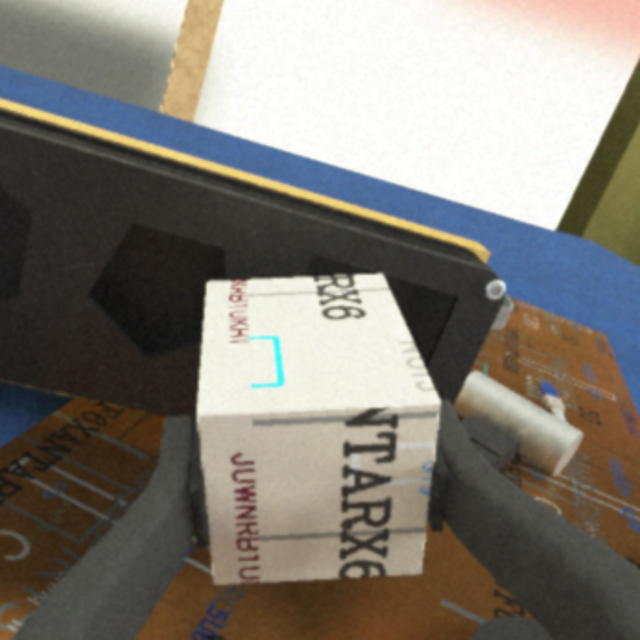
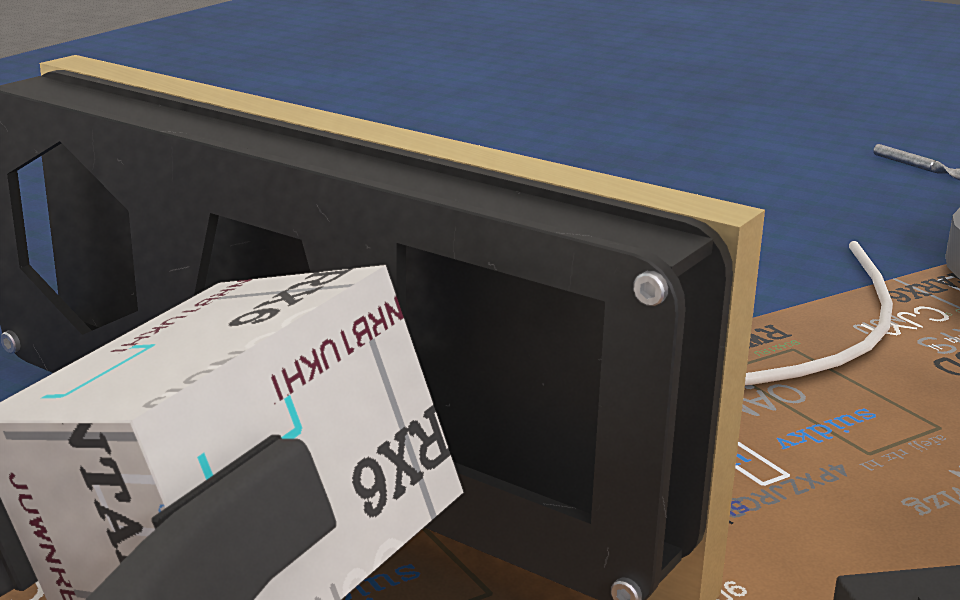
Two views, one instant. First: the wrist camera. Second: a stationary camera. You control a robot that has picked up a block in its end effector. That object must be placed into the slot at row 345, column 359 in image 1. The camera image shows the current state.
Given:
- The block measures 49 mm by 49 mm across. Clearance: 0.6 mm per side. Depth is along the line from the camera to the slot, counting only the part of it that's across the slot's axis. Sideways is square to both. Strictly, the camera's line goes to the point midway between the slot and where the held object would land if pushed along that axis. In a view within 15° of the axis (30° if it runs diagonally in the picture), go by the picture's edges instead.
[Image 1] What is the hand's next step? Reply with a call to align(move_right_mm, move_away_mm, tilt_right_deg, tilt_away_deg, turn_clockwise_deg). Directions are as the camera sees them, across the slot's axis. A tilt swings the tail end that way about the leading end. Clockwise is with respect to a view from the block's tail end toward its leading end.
align(19.7, 15.1, 3, -4, 19)
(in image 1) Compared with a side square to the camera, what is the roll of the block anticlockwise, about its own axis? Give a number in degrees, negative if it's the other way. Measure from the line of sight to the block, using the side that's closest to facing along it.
-7
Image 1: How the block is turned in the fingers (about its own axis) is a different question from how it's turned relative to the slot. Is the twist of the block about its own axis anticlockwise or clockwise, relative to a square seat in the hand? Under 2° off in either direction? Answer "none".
none
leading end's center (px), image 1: (295, 353)
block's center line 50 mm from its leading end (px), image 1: (312, 460)
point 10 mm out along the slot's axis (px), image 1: (365, 358)
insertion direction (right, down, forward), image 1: [-0.07, -0.43, 0.90]
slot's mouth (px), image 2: (492, 382)
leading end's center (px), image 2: (338, 383)
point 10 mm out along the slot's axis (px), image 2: (465, 400)
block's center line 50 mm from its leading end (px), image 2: (157, 507)
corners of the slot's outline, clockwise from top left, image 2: (396, 242), (605, 301), (590, 524), (397, 449)
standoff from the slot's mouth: 20.3 mm
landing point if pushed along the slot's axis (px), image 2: (398, 348)
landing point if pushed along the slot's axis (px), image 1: (289, 325)
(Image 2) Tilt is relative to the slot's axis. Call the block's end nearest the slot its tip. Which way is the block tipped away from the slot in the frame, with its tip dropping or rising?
rising
